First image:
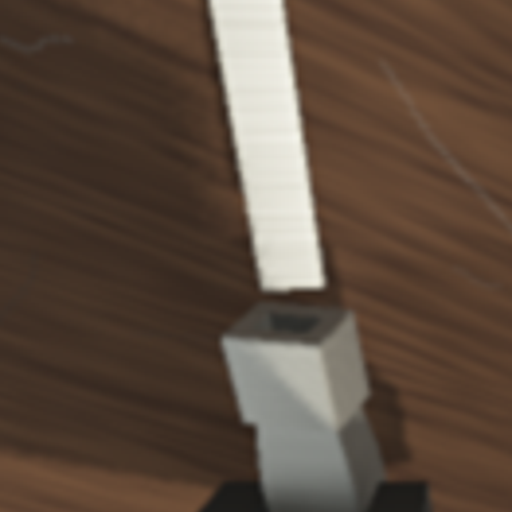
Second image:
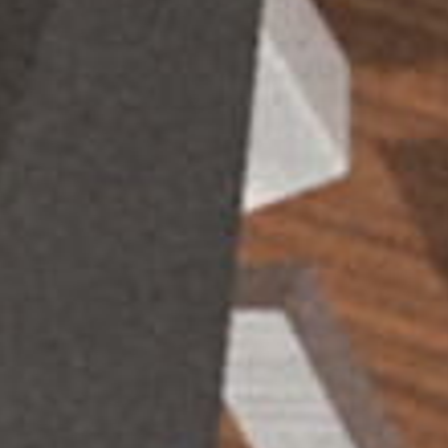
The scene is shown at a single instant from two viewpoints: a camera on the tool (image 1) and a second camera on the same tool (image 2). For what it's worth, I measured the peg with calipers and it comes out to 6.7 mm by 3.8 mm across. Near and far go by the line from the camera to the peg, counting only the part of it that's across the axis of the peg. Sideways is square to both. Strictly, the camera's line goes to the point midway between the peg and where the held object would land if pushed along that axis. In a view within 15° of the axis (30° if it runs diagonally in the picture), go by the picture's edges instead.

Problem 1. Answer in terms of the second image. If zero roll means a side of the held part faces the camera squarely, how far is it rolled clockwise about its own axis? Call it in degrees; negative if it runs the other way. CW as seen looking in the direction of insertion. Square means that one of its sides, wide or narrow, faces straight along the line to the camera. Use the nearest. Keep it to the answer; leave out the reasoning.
20

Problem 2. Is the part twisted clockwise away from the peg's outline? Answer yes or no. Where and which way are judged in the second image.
No

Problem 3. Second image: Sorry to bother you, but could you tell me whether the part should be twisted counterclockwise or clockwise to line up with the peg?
Clockwise

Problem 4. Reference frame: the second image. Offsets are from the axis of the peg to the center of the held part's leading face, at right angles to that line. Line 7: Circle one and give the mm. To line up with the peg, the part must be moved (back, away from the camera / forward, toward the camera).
Forward, toward the camera, 0.9 mm

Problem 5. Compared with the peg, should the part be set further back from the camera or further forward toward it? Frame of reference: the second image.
Further forward

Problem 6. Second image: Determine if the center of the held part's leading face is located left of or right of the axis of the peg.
Right

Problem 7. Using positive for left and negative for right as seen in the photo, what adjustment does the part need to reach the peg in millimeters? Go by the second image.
+3.3 mm
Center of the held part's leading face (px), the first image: (287, 323)
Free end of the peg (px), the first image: (293, 280)
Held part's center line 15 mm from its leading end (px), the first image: (312, 426)
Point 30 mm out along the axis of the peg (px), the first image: (327, 485)
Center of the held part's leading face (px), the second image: (242, 157)
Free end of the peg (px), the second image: (242, 286)
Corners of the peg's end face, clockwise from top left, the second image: (203, 262), (307, 261), (281, 311), (176, 311)
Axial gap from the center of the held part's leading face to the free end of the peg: 7.2 mm
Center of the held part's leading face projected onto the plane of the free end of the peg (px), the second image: (290, 249)
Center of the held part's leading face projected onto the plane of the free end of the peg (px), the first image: (278, 269)
